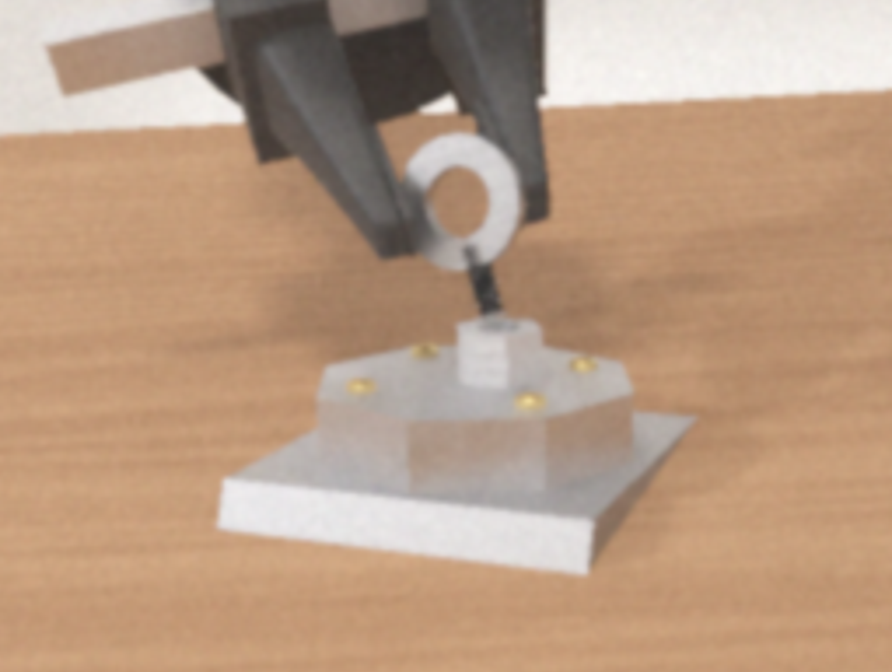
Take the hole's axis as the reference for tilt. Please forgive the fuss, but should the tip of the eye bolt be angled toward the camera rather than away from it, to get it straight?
No

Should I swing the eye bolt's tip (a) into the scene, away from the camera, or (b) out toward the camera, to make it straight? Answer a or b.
a

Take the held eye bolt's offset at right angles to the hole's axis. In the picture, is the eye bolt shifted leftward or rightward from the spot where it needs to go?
It's shifted leftward.

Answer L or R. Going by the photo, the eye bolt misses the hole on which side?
L

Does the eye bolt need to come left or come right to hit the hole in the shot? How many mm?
Right, 0.9 mm

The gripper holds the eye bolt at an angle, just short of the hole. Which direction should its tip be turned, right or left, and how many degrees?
Left, 15 degrees
